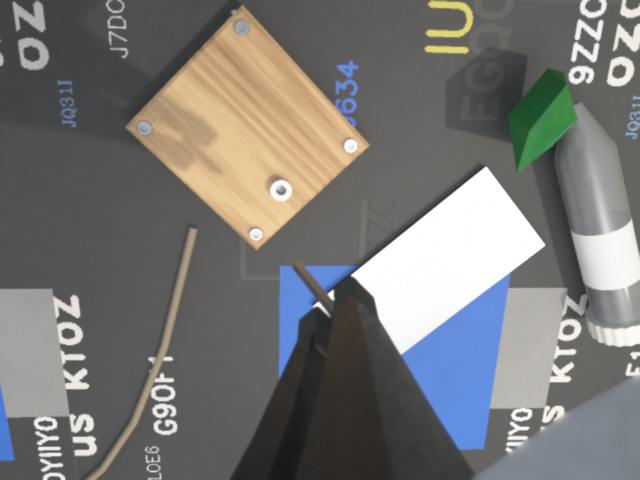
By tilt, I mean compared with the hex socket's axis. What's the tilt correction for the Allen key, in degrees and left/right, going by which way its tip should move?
17° right
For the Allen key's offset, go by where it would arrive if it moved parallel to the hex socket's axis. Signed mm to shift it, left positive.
4.0 mm
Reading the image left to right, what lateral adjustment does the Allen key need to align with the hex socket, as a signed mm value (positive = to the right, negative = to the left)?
-4.0 mm
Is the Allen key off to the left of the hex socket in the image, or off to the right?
It's off to the right.
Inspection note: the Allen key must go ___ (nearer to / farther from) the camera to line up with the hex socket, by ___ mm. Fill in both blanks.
Nearer to, 9.9 mm
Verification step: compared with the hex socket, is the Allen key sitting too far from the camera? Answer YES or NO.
YES
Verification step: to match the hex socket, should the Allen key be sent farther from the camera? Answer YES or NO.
NO
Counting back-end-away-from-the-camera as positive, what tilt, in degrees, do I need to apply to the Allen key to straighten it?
-4 degrees
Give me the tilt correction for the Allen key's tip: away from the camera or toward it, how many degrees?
Away from the camera, 4°
